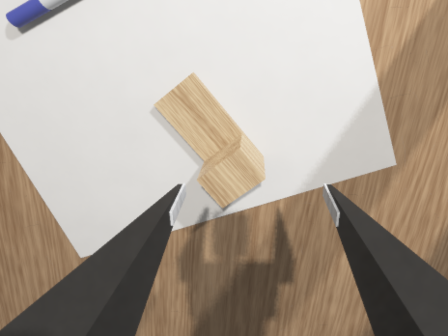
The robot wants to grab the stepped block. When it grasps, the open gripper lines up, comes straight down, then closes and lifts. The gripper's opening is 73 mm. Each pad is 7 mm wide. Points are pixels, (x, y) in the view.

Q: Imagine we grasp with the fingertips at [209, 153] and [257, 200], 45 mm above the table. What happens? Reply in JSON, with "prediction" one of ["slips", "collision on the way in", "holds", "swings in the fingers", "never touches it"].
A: {"prediction": "holds"}
